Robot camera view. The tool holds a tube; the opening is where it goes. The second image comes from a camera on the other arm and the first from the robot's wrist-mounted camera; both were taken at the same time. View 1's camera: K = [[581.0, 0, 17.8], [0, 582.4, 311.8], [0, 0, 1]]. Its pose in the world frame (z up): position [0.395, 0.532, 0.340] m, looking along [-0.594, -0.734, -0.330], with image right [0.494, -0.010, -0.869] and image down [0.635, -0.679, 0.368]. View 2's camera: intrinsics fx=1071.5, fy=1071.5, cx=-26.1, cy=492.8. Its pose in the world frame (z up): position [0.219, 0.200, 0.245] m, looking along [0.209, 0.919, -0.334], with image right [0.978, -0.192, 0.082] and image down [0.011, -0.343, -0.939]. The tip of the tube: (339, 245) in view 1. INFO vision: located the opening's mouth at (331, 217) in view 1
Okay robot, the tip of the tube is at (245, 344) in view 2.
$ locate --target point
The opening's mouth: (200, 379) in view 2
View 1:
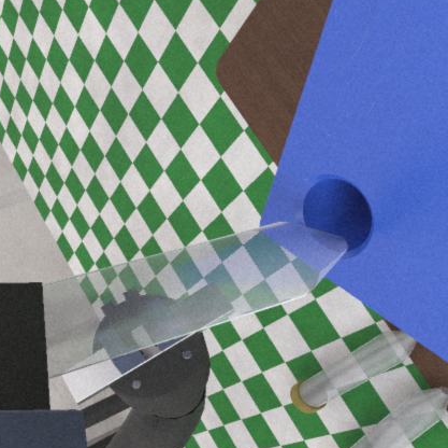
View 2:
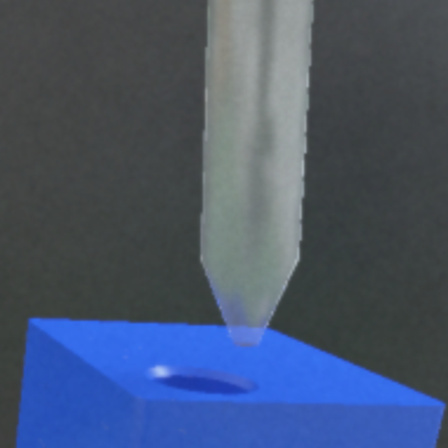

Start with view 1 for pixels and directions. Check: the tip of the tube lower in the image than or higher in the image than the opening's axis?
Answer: Lower
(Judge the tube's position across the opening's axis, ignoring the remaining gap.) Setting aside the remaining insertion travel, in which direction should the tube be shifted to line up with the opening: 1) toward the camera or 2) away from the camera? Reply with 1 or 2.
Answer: 2
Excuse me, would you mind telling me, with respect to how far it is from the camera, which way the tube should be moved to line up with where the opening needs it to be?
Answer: Farther from the camera
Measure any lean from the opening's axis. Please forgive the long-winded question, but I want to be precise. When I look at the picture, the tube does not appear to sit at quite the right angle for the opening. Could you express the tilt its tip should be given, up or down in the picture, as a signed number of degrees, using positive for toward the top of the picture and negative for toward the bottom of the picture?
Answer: +7°
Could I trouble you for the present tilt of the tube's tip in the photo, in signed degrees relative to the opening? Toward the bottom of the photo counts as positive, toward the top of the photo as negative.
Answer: +7°
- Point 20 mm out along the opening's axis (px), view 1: (282, 240)
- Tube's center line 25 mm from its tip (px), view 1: (270, 265)
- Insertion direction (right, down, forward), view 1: [0.87, -0.37, 0.33]
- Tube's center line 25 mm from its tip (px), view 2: (250, 232)
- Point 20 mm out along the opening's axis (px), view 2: (214, 292)
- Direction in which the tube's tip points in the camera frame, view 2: [0.03, 0.96, 0.29]
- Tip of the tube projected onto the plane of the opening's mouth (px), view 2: (239, 380)
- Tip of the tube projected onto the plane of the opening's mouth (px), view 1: (359, 235)
